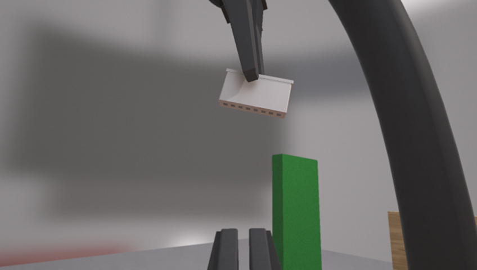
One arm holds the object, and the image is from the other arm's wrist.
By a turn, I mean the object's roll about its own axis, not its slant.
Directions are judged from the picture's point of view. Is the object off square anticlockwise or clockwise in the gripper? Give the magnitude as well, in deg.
20° clockwise
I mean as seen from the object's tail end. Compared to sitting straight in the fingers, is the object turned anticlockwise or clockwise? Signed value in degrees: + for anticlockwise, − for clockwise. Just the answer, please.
20
